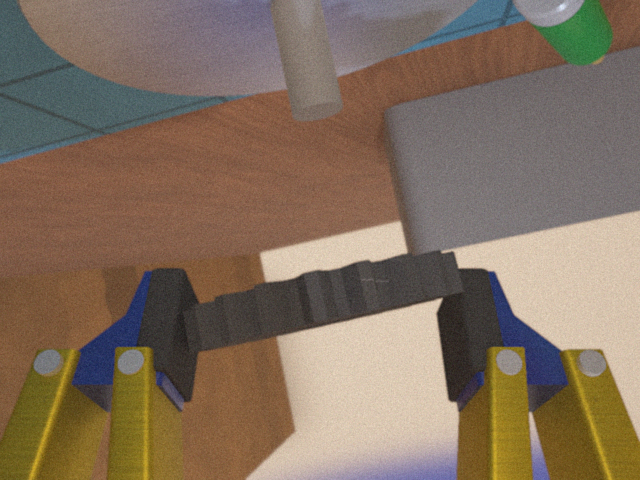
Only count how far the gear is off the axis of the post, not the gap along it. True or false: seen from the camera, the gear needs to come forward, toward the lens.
False
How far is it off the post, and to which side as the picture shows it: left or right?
8 mm to the left
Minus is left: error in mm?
-8 mm
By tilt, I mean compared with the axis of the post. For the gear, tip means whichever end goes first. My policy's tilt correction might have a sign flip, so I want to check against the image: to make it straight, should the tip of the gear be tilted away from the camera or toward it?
The tip should be tilted toward the camera.
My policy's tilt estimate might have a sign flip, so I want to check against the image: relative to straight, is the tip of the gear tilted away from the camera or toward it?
The tip is tilted away from the camera.
